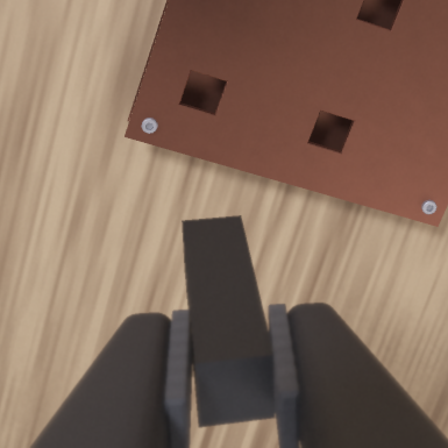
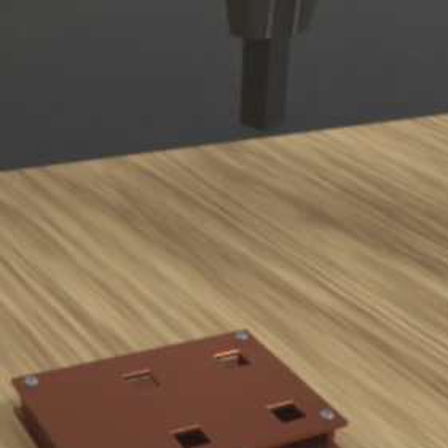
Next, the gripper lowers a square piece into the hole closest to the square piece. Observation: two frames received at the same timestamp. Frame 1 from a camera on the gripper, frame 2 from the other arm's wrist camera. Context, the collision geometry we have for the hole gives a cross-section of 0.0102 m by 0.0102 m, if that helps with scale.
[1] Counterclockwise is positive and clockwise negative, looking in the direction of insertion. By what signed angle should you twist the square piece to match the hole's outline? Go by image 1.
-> -20.7°
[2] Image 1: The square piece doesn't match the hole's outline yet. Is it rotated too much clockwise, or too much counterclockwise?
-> It's rotated too much counterclockwise.
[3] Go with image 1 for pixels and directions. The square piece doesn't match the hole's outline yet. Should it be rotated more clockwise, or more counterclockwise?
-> It should be rotated more clockwise.
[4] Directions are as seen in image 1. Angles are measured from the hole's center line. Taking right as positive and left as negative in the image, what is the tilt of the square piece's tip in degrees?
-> -2.8°
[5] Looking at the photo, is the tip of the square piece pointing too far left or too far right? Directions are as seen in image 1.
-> It's pointing too far left.
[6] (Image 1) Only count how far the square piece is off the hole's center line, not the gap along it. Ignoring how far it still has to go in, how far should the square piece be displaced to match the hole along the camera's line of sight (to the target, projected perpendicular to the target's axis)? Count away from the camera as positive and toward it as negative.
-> +2.2 mm
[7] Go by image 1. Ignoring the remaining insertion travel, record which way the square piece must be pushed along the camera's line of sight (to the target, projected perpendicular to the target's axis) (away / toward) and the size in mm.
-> Away, 2.2 mm
